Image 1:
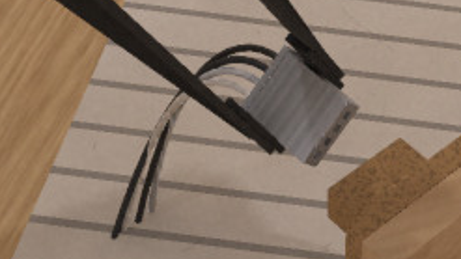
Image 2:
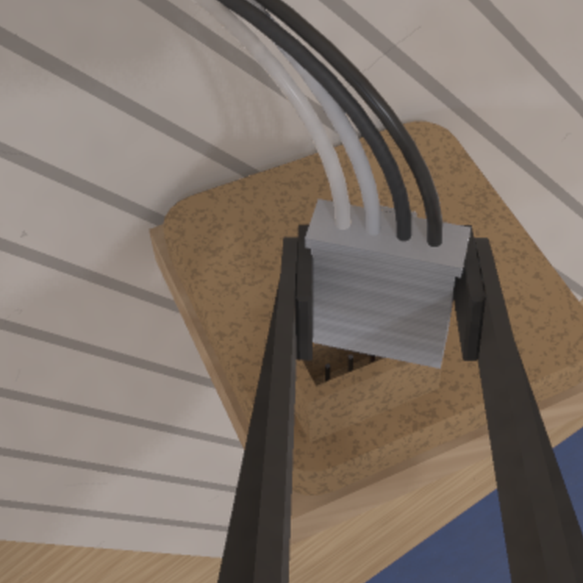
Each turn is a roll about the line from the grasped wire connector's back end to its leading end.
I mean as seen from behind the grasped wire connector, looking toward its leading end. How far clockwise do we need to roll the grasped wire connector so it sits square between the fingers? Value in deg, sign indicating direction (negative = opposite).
-14
